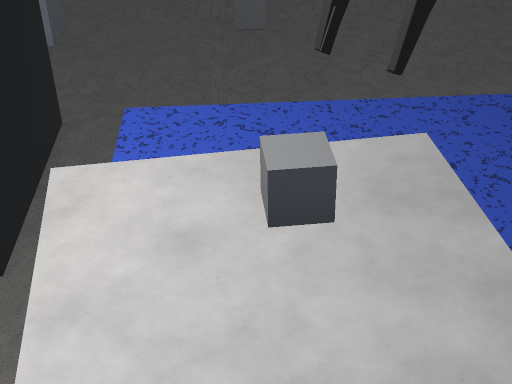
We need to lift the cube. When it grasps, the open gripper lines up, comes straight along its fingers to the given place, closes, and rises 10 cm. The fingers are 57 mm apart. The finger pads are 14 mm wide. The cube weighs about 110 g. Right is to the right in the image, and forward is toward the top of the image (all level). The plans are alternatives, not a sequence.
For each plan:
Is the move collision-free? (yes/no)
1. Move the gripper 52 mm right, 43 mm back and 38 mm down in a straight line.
yes
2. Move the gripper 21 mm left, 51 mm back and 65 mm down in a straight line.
no
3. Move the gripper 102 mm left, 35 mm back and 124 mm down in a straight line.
no
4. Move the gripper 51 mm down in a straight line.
yes
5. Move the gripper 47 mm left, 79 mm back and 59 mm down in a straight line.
no
